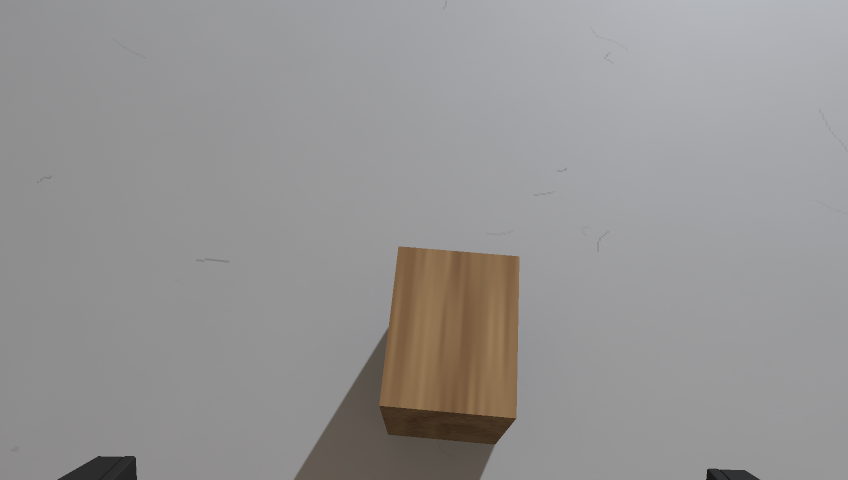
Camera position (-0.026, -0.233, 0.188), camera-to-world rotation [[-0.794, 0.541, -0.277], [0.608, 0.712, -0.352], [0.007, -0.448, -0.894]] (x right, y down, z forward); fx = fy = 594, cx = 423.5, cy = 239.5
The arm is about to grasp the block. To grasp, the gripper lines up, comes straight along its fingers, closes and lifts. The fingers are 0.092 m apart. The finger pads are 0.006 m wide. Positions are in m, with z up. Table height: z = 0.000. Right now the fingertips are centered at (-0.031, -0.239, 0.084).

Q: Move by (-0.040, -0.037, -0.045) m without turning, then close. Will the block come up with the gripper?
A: Yes
